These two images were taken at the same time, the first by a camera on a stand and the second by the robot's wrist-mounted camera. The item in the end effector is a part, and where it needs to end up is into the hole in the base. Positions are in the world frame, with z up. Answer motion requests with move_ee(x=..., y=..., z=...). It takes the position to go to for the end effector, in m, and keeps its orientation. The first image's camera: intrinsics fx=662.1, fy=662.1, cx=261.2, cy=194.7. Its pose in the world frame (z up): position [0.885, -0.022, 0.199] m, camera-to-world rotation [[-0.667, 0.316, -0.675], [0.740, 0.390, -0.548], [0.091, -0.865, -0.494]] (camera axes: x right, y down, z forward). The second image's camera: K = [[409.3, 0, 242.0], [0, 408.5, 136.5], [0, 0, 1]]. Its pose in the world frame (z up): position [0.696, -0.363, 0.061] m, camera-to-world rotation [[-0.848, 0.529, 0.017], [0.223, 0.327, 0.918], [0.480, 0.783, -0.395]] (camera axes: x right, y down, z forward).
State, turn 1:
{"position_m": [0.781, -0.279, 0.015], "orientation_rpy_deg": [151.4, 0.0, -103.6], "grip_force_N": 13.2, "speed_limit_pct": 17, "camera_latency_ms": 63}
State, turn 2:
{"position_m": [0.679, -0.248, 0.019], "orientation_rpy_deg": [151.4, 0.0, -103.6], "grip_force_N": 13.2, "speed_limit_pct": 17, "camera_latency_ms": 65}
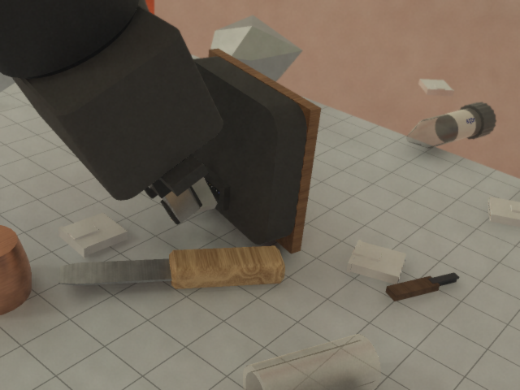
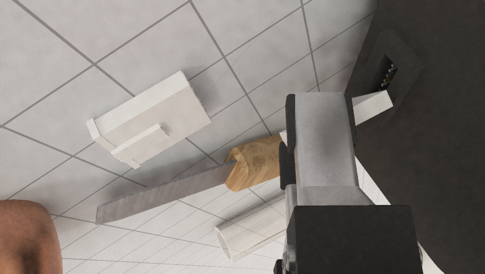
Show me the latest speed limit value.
17%
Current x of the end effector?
0.679
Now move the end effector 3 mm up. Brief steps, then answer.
Now at [0.679, -0.248, 0.019]
Move by [0.000, 0.000, 0.003]
x: 0.679 + 0.000 = 0.679
y: -0.248 + 0.000 = -0.248
z: 0.019 + 0.003 = 0.022
=> move_ee(x=0.679, y=-0.248, z=0.022)
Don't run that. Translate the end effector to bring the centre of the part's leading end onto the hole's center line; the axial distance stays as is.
move_ee(x=0.678, y=-0.252, z=0.017)
